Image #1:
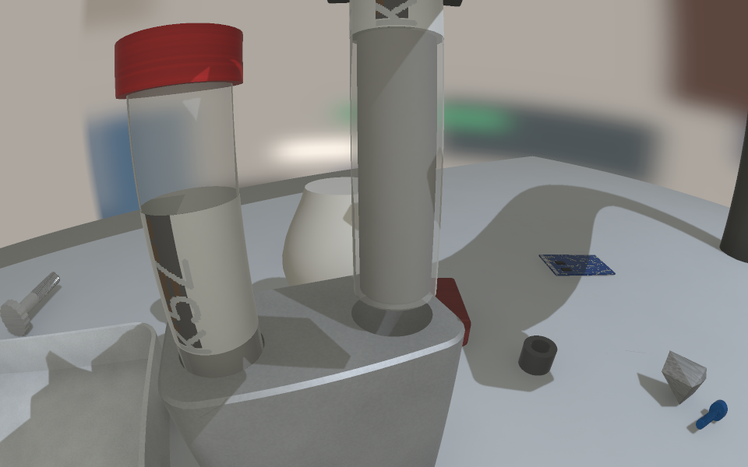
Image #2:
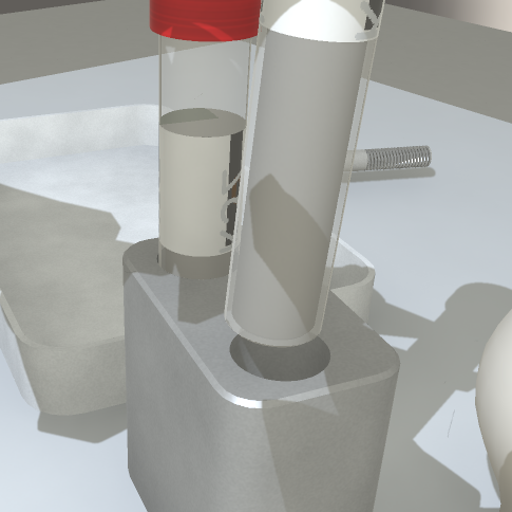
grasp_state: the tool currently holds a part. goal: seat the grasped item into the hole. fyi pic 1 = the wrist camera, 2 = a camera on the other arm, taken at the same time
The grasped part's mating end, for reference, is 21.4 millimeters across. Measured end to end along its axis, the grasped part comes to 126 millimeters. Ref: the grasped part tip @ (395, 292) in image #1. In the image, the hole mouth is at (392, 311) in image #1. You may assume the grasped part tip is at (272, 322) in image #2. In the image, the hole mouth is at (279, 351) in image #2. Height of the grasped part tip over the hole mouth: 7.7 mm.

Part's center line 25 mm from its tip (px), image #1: (396, 197)
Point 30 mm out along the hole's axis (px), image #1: (395, 207)
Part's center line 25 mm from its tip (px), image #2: (288, 217)
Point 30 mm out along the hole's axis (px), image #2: (291, 229)
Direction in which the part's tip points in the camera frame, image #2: [-0.09, 0.85, 0.51]
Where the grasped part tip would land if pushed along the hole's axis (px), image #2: (269, 352)
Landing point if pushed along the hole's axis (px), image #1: (394, 316)
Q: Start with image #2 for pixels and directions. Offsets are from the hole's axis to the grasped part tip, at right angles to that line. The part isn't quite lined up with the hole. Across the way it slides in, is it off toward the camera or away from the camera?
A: toward
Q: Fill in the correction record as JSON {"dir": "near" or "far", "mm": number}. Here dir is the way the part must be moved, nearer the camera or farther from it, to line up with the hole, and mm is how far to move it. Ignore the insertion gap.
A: {"dir": "far", "mm": 0.7}
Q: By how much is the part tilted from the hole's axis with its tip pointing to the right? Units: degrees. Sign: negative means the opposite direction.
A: -3.5
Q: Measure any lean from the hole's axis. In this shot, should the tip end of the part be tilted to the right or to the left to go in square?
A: It should be tilted to the right.
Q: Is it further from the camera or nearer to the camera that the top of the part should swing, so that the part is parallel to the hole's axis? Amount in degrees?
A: 1.1° nearer
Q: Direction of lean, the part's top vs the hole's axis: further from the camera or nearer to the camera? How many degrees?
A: 1.1° further
